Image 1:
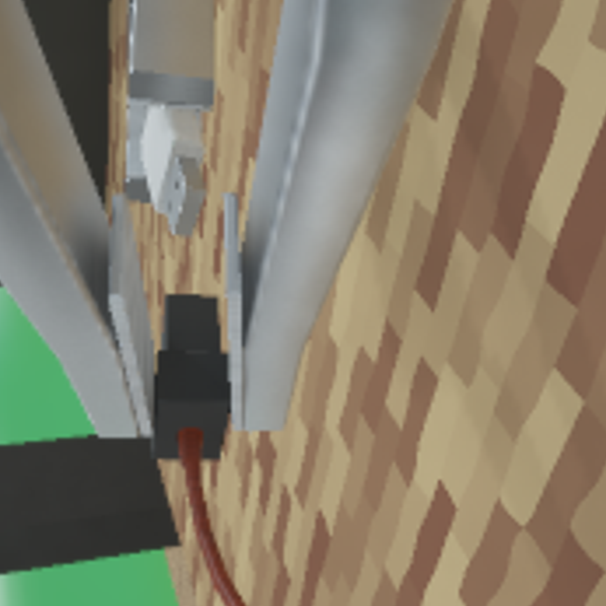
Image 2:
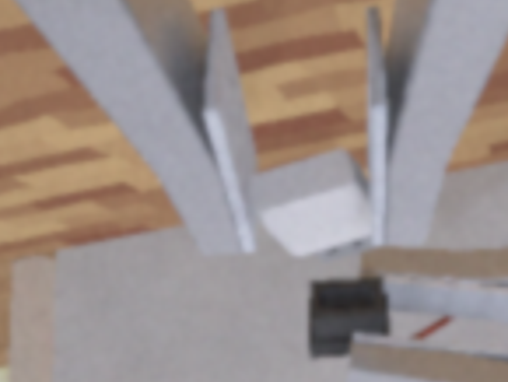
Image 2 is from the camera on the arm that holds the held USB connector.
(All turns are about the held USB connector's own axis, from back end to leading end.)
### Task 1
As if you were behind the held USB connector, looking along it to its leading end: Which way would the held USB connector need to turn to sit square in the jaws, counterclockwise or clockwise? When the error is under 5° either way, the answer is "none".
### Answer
clockwise
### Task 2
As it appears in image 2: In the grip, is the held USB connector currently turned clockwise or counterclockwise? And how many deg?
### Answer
counterclockwise, 12°
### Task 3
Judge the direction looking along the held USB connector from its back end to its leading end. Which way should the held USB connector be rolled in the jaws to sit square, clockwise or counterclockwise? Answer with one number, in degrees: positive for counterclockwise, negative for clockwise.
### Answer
-12
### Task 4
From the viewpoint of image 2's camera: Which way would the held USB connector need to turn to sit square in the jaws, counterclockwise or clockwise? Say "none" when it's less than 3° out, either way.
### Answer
clockwise
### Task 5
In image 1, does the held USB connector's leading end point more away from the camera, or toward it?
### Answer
toward
